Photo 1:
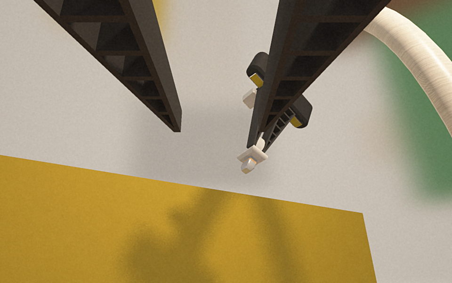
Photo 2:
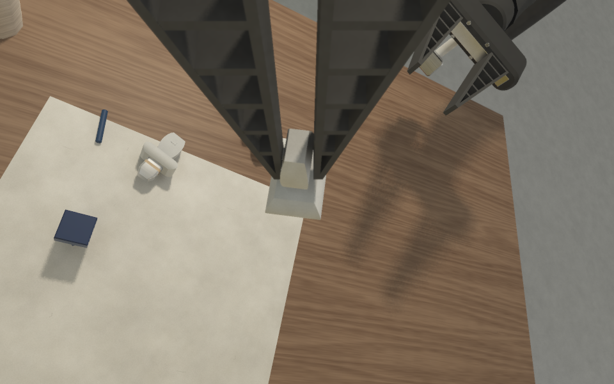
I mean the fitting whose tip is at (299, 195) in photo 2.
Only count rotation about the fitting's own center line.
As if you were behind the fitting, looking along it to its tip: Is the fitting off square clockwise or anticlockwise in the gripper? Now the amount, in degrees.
Clockwise, 8°

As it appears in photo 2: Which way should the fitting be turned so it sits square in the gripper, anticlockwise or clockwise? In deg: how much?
Anticlockwise, 8°
